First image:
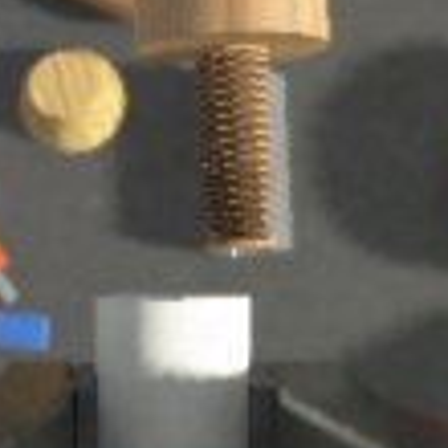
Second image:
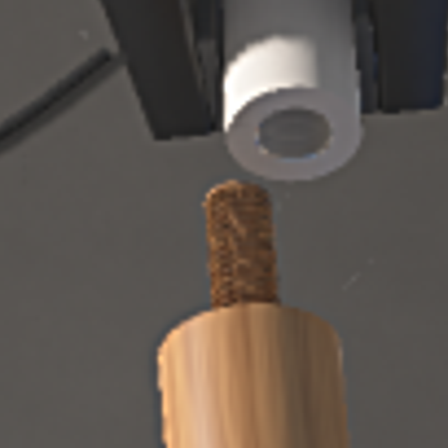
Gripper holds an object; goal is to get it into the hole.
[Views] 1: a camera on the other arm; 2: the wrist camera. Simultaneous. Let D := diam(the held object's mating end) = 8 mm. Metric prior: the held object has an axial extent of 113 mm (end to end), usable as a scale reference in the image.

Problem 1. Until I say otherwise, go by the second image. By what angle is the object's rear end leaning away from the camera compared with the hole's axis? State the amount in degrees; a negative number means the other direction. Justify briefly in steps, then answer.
Leading end at [237, 201]
20 mm back along its center line: [249, 347]
If it were straight, that would be at [242, 344]
The difference has a component of 3.9 px away from the camera
At about 5.14 px/mm, that's 3.9 / 5.14 = 0.8 mm
Its rear end leans asin(0.8 / 20) = 2° that way, so its leading end points towards the camera
=> 2

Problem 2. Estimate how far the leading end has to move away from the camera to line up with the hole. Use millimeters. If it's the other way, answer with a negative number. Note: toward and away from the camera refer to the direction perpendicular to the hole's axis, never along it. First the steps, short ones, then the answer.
The second image: leading end at [237, 201], hole at [294, 135]
The first image: leading end at [240, 248], hole at [172, 297]
Let g be the gap along the axis, d the offset away from the second image's camera, and s the offset to the right in the second image
s ≈ -6.8 mm
In the second image it looks 6.9 mm out along the axis: 0.75 g + 0.67 d + 0.02 s = 6.9
In the first image it looks 5.2 mm out along the axis: 1.0 g + 0.04 d = 5.2
Solving: g = 5.0 mm, d = 4.9 mm
=> -4.9

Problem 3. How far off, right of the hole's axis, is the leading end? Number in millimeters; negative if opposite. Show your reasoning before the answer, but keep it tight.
Leading end at [237, 201], hole at [294, 135]
Gap along the axis ≈ 5.0 mm
Pushed straight in, it lands at [236, 167]
Its miss has a component of 58.6 px left
Scale that way ≈ 8.58 px/mm
Offset = 58.6 / 8.58 = 6.8 mm
=> -6.8

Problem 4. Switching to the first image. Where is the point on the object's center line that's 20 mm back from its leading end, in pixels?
[232, 59]

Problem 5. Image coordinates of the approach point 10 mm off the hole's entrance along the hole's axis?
[171, 199]

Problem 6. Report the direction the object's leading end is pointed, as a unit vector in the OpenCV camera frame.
[0.04, 1.00, -0.02]

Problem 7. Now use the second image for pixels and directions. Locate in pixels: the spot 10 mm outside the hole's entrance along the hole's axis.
[297, 204]

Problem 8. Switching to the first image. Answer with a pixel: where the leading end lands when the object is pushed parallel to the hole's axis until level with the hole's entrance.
[240, 295]

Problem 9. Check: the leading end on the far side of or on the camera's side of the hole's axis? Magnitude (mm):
far side, 4.6 mm

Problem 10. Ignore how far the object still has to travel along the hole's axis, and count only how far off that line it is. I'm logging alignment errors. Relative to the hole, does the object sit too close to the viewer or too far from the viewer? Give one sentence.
It sits too far from the viewer.
